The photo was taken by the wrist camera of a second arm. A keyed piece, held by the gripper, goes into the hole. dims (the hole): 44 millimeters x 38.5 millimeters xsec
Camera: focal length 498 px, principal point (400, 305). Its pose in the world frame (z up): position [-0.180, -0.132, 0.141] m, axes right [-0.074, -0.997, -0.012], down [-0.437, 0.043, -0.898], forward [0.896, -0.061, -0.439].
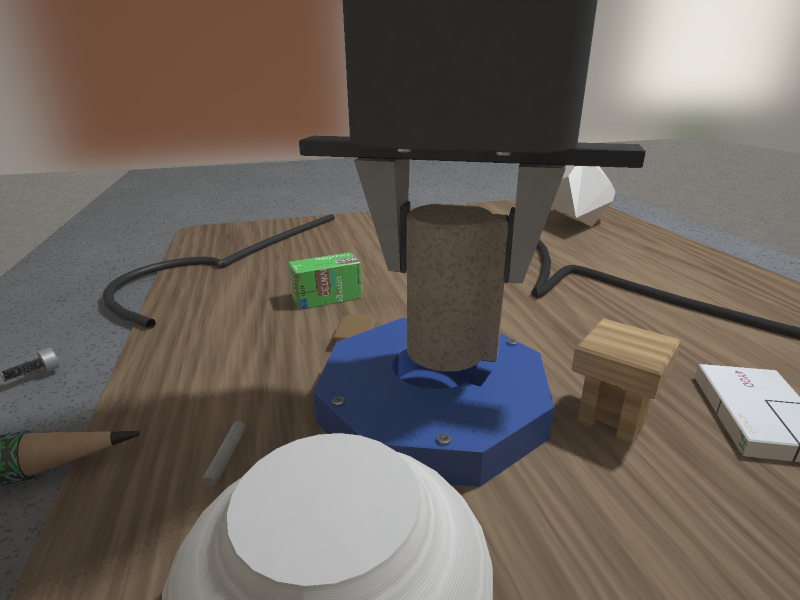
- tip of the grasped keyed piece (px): (445, 351)
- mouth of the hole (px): (434, 363)
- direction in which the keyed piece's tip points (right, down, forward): [0.01, 0.90, 0.44]
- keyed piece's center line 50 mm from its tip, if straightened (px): (449, 245)
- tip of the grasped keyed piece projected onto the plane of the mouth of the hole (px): (445, 366)
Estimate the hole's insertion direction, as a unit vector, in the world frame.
[0.00, 0.00, -1.00]
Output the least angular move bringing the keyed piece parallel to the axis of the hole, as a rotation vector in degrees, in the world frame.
[0, 0, 0]
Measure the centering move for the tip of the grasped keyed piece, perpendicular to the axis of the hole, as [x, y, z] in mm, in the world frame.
[2.8, 4.5, 0.0]
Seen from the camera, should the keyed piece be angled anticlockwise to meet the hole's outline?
No
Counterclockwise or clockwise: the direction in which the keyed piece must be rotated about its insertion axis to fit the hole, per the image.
clockwise
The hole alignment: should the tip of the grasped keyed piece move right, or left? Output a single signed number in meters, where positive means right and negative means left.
-0.0049
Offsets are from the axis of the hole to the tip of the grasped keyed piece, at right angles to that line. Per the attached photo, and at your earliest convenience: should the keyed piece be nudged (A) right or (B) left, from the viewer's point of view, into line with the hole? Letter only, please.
B
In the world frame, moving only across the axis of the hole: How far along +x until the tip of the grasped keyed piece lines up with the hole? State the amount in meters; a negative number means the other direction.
0.0028
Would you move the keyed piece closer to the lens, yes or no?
No
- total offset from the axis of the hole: 0.0053 m
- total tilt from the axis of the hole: 0°
